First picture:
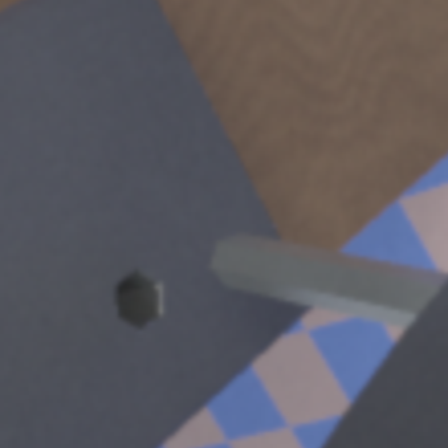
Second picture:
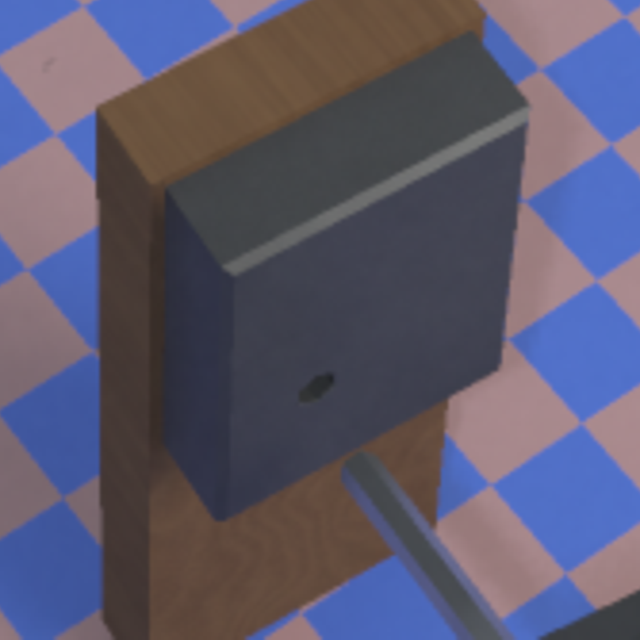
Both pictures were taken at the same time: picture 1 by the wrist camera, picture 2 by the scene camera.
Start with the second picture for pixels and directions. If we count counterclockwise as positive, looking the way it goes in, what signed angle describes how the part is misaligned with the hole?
-14°
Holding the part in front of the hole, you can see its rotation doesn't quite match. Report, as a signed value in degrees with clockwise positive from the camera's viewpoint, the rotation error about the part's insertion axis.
+14 degrees
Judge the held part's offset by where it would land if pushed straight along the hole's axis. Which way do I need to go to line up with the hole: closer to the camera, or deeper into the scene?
Closer to the camera.
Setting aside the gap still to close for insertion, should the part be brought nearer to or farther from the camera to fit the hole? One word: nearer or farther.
nearer
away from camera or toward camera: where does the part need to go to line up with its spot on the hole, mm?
toward camera, 6.2 mm
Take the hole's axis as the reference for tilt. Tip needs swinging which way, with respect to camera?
Toward the camera.
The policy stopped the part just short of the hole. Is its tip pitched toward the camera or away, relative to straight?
Its tip is pitched away from the camera.
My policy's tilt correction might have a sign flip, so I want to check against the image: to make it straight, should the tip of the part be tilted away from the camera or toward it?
The tip should be tilted toward the camera.
